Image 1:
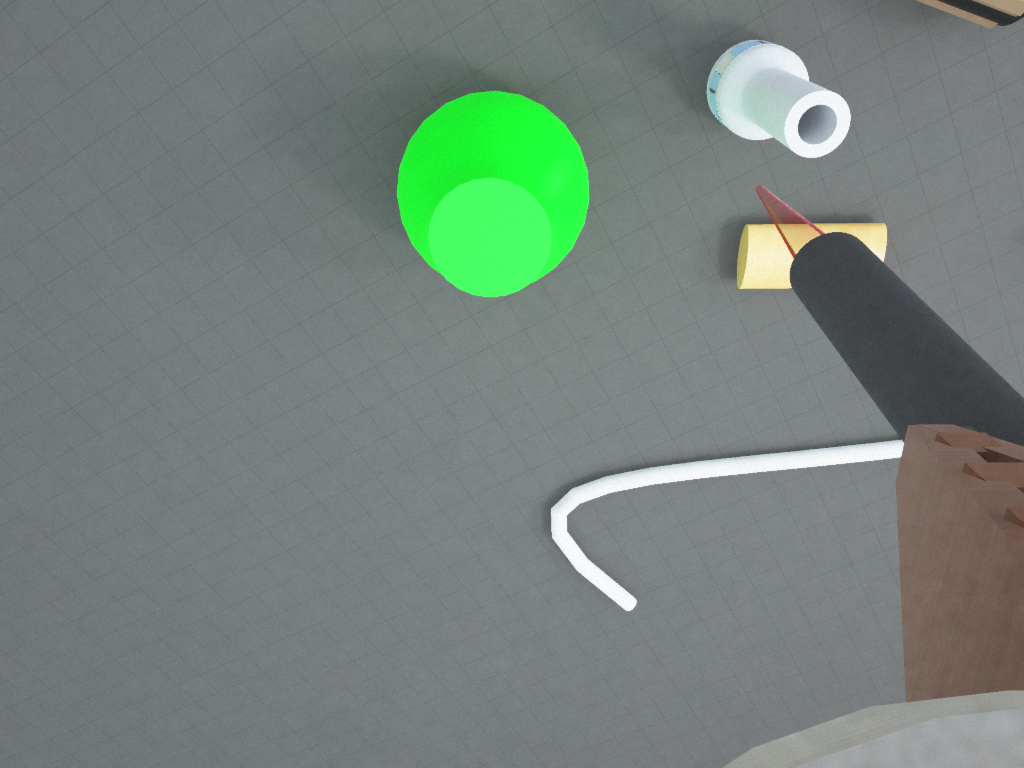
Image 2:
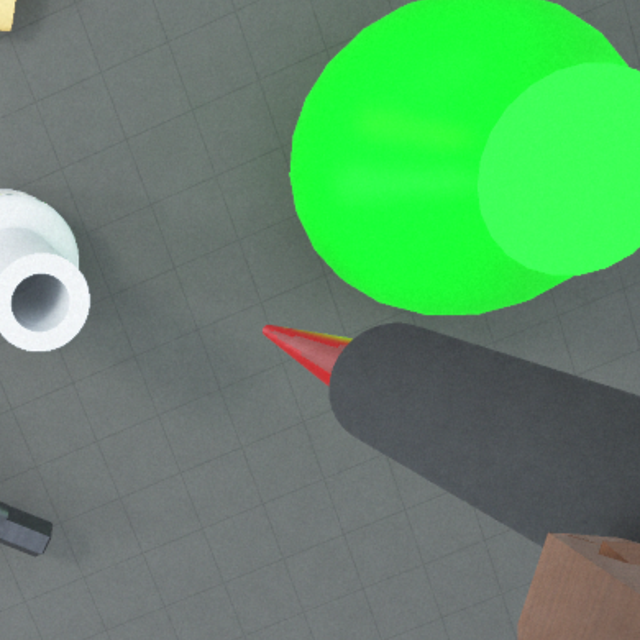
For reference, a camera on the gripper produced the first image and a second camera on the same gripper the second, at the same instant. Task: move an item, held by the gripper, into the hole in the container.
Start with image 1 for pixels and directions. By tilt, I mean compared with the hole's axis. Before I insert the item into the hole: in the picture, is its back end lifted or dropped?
Dropped
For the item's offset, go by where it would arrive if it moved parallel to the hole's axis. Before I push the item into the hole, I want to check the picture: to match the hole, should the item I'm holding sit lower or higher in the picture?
higher
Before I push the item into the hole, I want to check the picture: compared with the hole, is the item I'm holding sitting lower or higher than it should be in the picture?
lower
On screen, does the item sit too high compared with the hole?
No
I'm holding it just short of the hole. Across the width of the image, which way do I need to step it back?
To the right.
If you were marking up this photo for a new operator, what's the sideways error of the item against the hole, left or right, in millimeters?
Left, 23.6 mm
